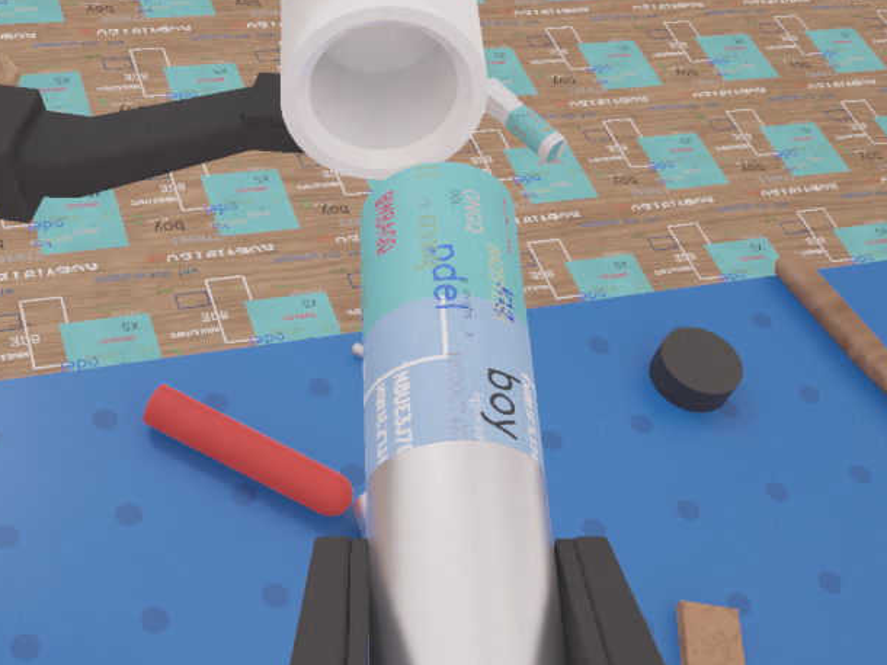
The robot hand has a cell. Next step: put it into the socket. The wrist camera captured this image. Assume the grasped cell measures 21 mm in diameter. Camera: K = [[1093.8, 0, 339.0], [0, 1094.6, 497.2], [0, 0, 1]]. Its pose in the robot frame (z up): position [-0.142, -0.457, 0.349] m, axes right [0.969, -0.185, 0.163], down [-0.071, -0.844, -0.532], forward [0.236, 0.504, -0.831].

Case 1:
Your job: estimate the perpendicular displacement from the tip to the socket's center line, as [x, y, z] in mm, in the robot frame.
[-6.6, 1.1, 1.4]

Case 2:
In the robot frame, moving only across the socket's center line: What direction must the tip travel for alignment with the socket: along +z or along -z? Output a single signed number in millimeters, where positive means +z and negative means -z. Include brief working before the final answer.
Move right ≈ -6.1 mm, along [0.95, -0.16, 0.28]
Move farther from the camera ≈ -3.2 mm, along [0.28, -0.03, -0.96]
z: -6.1 × 0.28 + -3.2 × -0.96 = 1.4 mm
=> +1.4

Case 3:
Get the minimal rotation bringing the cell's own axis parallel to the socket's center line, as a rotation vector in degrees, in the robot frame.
[-2, 0, 0]

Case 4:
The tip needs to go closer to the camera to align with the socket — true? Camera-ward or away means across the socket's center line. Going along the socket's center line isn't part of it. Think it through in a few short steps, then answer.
Tip at [436, 217], socket at [383, 99]
Gap along the axis ≈ 21.3 mm
Pushed straight in, it lands at [426, 113]
Its miss has a component of 18.2 px farther from the camera
Scale that way ≈ 5.65 px/mm
Offset = 18.2 / 5.65 = 3.2 mm
=> yes

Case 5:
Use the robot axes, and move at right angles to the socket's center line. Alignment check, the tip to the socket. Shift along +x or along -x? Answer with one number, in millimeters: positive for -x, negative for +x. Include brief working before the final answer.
Move right ≈ -6.1 mm, along [0.95, -0.16, 0.28]
Move farther from the camera ≈ -3.2 mm, along [0.28, -0.03, -0.96]
x: -6.1 × 0.95 + -3.2 × 0.28 = -6.7 mm
=> +6.7

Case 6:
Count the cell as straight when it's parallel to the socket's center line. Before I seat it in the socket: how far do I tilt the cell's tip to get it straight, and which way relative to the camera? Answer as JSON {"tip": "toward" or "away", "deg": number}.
{"tip": "away", "deg": 2}

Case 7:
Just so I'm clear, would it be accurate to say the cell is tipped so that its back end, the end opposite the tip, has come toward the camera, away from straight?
No
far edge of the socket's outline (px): [389, 158]
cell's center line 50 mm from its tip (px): [459, 544]
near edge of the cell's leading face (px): [433, 160]
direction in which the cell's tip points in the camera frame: [-0.01, -0.87, 0.49]
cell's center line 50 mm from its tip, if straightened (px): [466, 537]
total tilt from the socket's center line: 2°
